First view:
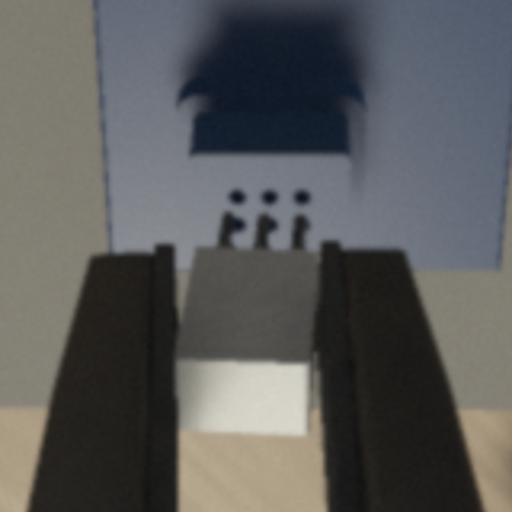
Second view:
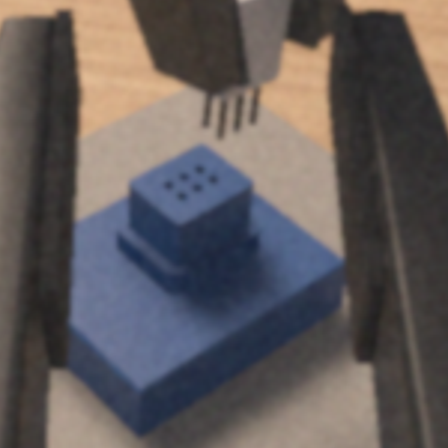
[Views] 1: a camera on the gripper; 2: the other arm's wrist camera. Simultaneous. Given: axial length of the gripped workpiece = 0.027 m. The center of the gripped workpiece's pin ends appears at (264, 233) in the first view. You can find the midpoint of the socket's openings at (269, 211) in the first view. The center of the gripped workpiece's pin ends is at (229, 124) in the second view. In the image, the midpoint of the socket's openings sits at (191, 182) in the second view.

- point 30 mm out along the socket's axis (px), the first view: (266, 374)
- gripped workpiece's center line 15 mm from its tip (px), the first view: (252, 319)
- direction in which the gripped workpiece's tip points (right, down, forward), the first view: [0.08, -0.56, 0.82]
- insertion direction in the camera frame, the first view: [0.02, -0.57, 0.82]
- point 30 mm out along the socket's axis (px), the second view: (199, 38)
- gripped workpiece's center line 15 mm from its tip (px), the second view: (239, 46)
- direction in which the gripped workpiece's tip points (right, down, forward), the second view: [-0.10, 0.82, 0.56]
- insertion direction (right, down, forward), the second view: [-0.05, 0.81, 0.59]
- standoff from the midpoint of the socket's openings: 17 mm
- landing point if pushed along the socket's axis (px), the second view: (223, 205)
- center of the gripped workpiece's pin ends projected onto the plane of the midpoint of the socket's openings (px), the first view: (266, 147)
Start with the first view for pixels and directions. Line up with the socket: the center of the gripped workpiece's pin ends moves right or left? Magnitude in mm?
0 mm
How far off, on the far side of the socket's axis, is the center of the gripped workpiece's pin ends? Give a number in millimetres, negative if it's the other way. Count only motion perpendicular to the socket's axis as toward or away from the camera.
-8
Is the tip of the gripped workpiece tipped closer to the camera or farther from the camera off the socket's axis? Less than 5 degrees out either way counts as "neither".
neither
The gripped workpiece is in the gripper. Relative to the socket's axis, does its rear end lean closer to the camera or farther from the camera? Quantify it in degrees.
0 degrees
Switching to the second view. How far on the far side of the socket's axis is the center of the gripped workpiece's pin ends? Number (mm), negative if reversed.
-6
